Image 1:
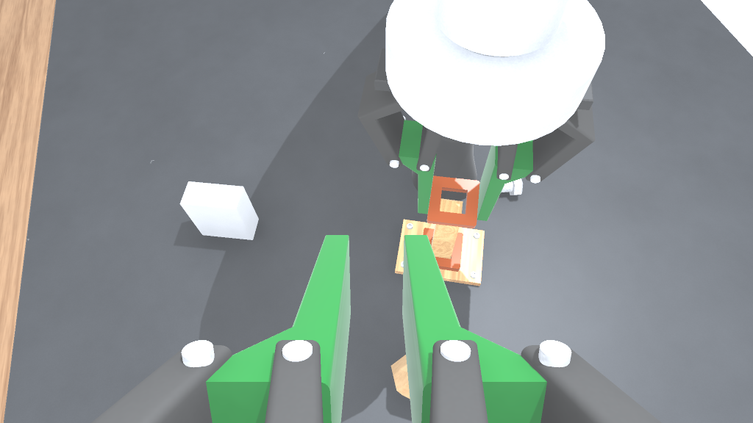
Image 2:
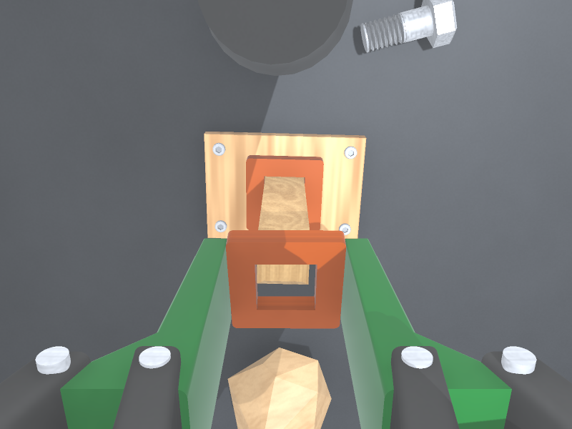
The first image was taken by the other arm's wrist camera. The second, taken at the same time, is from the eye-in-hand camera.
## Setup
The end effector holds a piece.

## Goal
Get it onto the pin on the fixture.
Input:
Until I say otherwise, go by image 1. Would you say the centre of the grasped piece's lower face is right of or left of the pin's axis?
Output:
Right
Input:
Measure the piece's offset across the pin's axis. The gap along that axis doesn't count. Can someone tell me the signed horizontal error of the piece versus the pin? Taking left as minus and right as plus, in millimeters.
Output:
+1 mm
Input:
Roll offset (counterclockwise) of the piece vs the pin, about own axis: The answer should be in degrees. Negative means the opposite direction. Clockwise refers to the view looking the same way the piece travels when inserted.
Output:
1
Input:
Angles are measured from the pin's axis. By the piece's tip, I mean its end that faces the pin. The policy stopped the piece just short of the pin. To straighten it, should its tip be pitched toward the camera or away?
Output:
Its tip should be pitched toward the camera.
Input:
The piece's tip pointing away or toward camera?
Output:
away
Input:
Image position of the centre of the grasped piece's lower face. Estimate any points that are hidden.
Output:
(452, 203)
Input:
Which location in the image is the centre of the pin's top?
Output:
(450, 208)
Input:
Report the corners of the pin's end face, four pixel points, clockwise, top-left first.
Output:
(442, 199), (459, 202), (458, 216), (441, 214)
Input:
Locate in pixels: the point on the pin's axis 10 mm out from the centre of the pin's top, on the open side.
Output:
(452, 199)
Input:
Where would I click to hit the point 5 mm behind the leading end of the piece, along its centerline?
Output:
(453, 200)
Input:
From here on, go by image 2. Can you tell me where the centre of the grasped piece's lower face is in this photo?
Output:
(286, 274)
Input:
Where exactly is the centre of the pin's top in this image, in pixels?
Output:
(283, 264)
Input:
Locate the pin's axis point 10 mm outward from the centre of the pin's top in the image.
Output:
(283, 282)
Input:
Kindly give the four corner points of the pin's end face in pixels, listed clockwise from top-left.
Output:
(264, 246), (303, 247), (301, 281), (264, 280)
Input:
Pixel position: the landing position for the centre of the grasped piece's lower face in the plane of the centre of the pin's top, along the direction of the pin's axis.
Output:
(286, 264)
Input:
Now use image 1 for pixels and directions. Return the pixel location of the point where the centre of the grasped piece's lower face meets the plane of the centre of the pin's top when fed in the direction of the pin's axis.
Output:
(451, 208)
